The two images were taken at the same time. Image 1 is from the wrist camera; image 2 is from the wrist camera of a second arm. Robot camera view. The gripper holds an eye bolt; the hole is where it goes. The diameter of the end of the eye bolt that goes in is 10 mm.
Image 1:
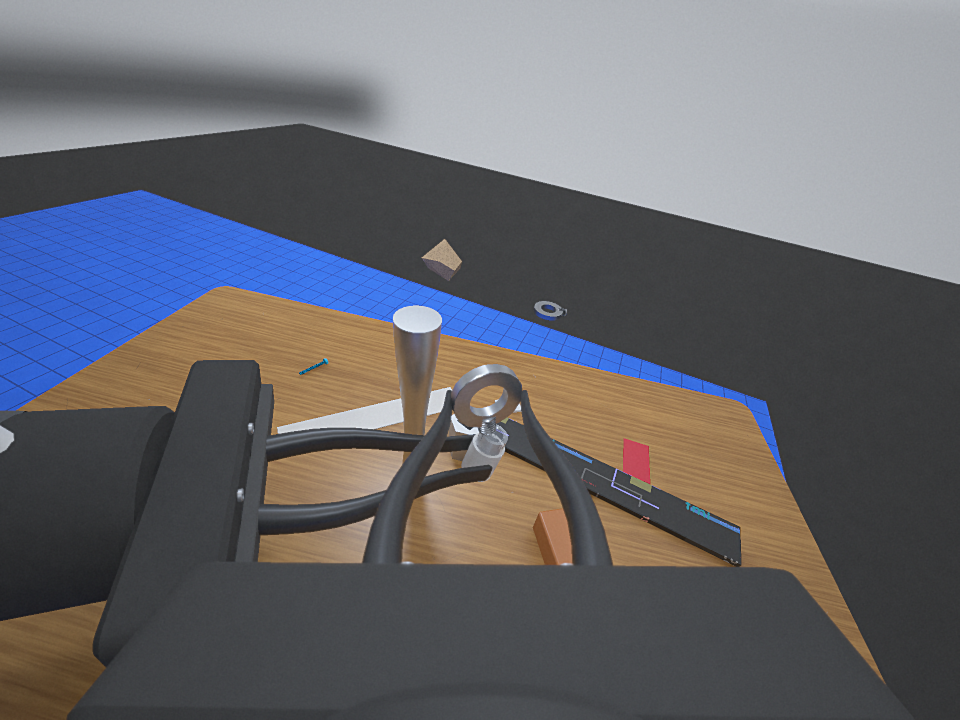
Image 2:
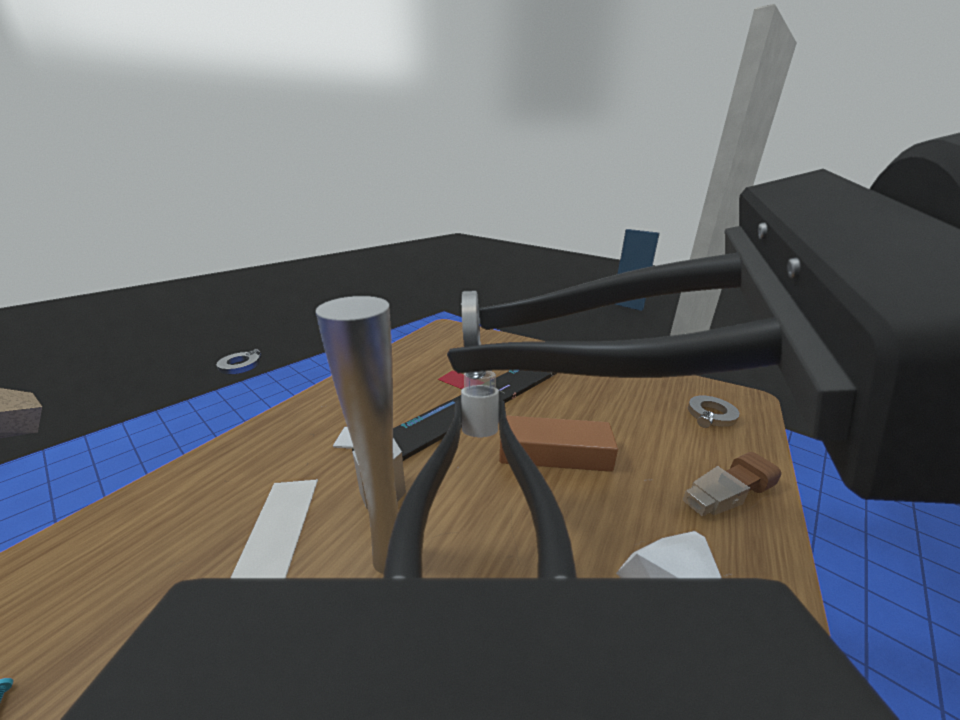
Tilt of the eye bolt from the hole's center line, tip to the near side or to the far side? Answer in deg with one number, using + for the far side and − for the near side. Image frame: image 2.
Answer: 20
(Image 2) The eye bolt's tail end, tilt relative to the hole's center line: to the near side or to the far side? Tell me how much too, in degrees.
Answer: Near side, 20°
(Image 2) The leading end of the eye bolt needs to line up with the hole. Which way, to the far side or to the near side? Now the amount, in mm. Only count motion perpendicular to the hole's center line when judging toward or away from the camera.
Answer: Far side, 4 mm
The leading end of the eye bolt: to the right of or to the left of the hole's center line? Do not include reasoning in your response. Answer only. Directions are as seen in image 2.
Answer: Left
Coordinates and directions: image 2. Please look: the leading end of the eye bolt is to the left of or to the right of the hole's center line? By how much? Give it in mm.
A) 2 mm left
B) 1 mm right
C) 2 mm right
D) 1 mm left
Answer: A
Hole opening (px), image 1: [494, 433]
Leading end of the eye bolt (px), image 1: [487, 428]
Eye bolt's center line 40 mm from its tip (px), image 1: [487, 369]
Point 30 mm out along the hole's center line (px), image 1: [516, 391]
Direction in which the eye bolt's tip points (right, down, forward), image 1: [0.01, 0.80, 0.61]
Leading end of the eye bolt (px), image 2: [475, 373]
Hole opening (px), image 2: [479, 374]
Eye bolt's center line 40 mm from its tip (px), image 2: [469, 295]
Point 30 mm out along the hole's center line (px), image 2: [479, 312]
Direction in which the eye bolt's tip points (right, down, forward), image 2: [0.06, 0.83, 0.56]
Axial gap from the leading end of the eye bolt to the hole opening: 2 mm
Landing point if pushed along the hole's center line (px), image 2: [475, 376]
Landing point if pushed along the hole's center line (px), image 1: [485, 431]
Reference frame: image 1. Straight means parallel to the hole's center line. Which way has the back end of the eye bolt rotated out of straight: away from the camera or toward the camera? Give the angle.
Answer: Toward the camera, 10°
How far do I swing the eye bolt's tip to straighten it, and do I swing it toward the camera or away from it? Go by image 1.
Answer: 10°, toward the camera
